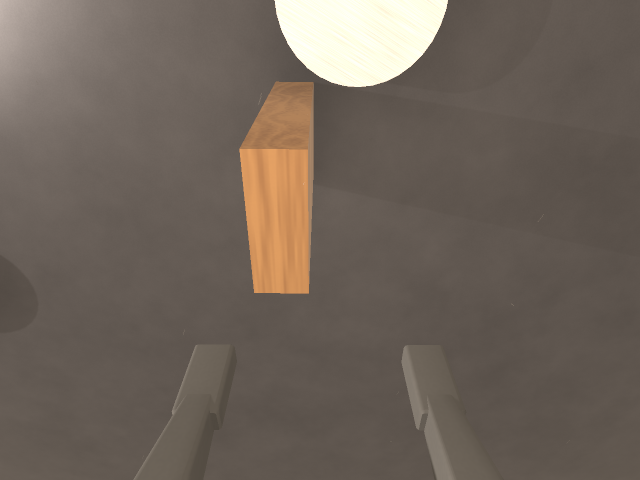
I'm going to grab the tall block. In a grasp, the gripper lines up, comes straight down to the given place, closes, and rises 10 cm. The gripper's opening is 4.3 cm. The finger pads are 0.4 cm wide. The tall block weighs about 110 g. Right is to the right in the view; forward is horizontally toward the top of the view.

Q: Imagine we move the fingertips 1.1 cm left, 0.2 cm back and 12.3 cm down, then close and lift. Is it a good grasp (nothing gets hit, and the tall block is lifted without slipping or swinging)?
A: Yes.

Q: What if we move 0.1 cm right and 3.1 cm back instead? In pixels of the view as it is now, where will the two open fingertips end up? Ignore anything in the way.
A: (251, 424) and (394, 424)

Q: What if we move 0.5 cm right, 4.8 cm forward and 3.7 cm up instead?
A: (175, 306) and (554, 306)
